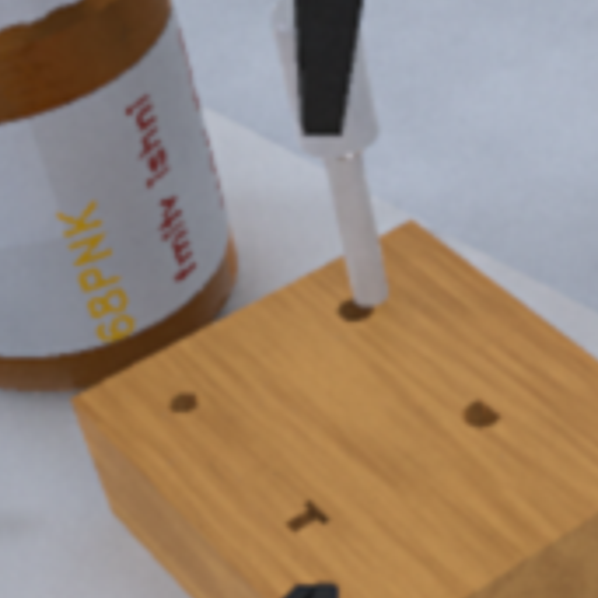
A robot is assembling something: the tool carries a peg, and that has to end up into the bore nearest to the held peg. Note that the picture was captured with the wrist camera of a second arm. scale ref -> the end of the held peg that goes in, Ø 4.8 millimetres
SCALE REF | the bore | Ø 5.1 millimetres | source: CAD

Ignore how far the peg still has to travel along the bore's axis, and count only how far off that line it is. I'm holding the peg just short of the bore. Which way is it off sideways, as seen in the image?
Right.

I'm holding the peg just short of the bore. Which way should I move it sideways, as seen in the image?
Left.
